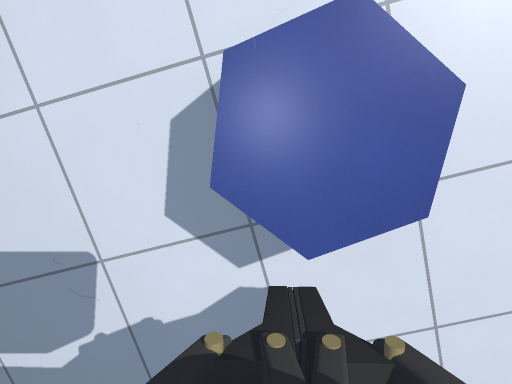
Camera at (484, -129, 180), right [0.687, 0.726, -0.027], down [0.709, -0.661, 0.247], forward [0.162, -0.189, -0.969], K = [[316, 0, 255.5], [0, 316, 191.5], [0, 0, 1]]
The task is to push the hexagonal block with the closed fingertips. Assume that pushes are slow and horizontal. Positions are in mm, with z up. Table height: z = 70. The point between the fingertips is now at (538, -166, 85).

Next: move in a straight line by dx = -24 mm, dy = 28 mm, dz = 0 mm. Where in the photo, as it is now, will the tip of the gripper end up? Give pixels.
(308, 203)

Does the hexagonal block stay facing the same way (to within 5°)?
Yes
